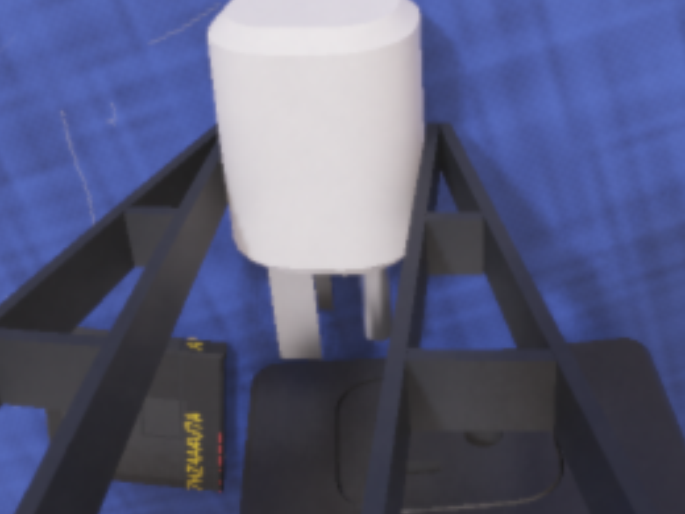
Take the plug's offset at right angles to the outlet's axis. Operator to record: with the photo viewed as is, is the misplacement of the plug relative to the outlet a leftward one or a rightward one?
Leftward

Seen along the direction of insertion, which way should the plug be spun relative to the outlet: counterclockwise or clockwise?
It should be spun counterclockwise.

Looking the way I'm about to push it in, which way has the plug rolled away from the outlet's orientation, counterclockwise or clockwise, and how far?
Clockwise, 8°.

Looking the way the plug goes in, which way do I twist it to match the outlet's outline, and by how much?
Counterclockwise, 8°

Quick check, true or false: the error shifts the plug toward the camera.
False
